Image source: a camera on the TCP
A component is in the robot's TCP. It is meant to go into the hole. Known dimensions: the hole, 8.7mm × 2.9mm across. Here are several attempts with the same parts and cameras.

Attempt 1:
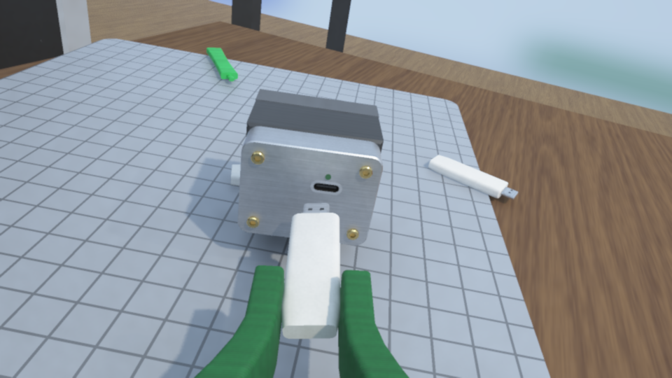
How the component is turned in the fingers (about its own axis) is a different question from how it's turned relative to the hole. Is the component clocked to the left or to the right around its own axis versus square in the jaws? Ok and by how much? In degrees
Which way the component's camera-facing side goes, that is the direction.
5° left

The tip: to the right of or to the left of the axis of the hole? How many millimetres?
3.0 mm left

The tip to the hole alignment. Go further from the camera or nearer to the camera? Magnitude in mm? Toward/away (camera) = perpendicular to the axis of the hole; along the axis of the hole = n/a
2.5 mm nearer

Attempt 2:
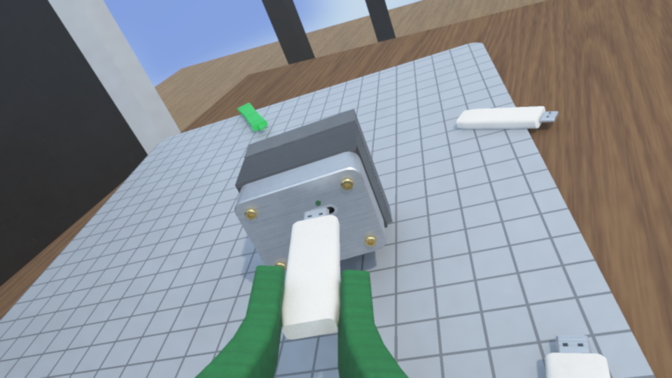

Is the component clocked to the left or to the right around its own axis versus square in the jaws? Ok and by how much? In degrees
18° left

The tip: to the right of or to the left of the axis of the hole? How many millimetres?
2.0 mm left

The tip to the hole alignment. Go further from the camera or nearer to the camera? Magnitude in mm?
5.1 mm further

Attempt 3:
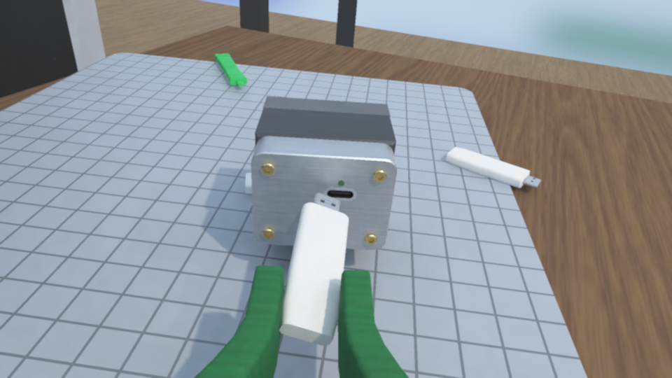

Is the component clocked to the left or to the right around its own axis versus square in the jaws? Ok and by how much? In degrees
17° right

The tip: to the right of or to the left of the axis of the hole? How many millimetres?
4.0 mm left

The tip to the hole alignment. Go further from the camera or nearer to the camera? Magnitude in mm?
0.7 mm further

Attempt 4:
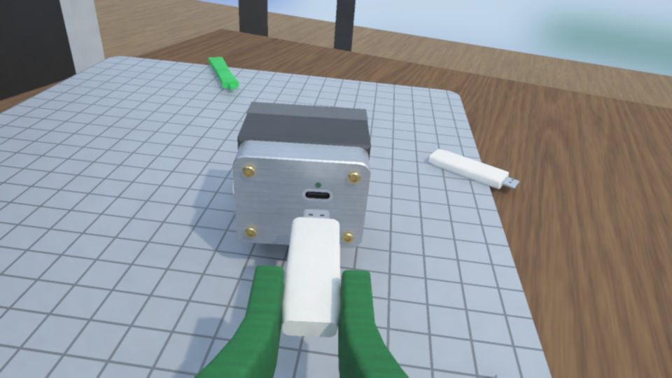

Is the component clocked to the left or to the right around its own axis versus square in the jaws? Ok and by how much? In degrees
0°

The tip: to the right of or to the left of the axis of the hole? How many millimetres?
0.0 mm

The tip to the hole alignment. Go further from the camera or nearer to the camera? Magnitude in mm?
0.0 mm

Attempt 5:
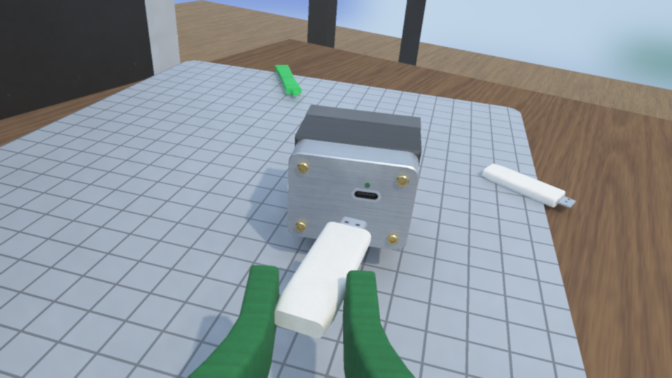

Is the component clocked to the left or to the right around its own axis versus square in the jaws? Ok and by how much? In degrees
0°

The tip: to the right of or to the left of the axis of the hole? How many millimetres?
2.3 mm left

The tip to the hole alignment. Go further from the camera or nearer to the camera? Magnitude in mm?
0.4 mm further

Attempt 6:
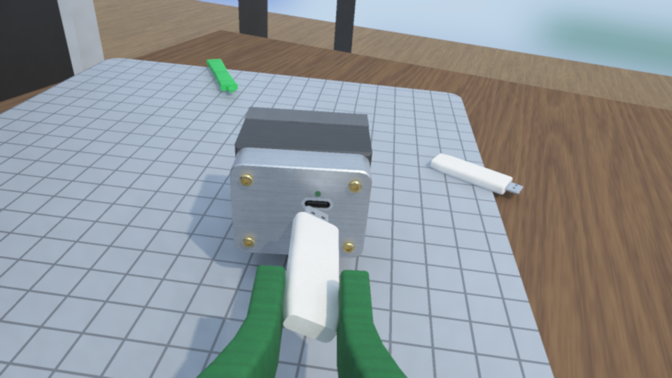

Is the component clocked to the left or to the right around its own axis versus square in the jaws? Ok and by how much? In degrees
25° right

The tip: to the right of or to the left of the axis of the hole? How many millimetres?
0.1 mm left

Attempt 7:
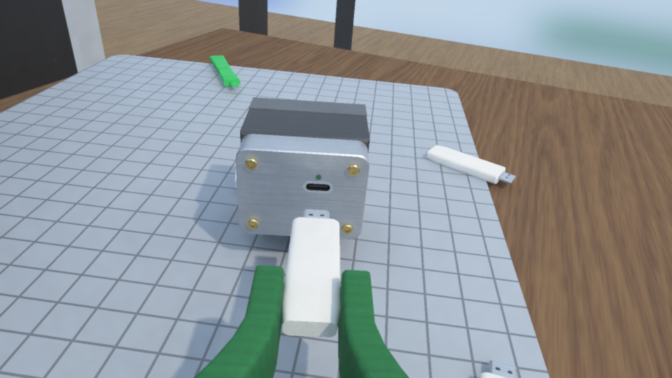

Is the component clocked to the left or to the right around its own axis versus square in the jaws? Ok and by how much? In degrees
0°

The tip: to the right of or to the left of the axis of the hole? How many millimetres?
0.0 mm

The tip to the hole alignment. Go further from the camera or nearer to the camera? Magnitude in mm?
0.1 mm further

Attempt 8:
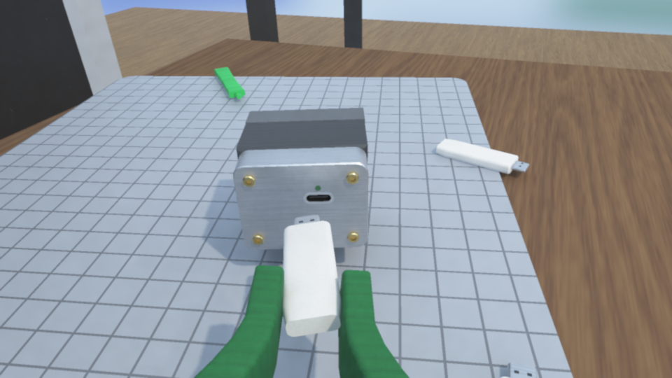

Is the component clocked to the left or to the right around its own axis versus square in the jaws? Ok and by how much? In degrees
11° left

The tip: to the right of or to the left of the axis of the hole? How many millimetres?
3.5 mm left

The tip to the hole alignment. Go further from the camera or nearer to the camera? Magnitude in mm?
0.6 mm nearer
